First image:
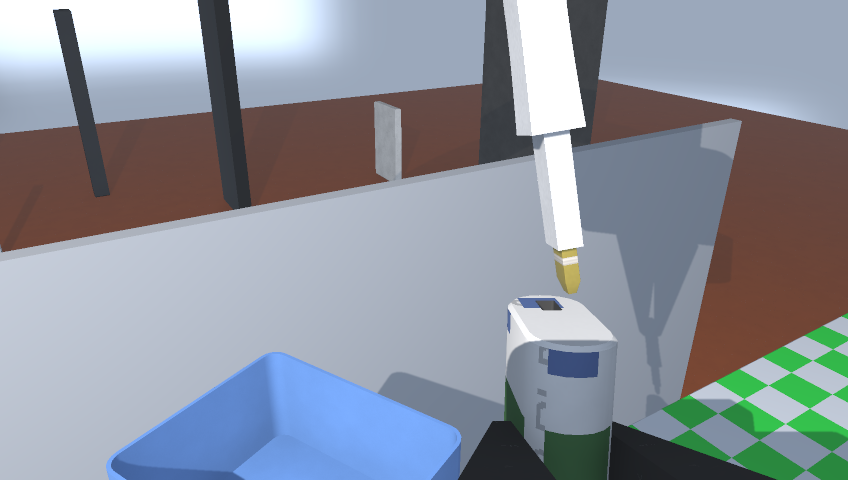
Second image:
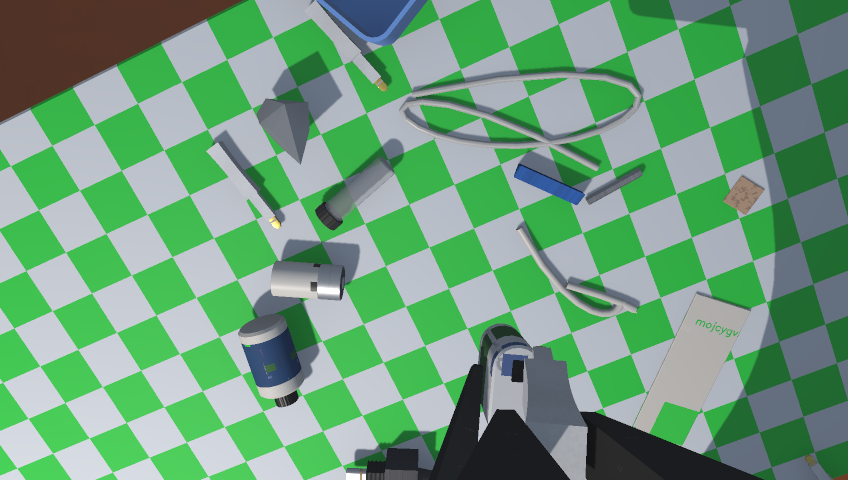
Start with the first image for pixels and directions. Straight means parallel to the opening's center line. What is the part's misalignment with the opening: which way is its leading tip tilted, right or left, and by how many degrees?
Right, 10 degrees

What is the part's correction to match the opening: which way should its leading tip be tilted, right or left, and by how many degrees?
Left, 10 degrees

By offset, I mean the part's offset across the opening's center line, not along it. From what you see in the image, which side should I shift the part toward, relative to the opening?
The left

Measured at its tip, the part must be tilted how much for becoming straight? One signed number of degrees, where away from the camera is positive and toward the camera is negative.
-3°

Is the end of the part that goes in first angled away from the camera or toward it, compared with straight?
away

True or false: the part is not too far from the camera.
False

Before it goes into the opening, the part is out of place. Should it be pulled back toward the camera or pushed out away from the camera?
Pulled back

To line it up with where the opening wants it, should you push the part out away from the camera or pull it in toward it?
Pull in
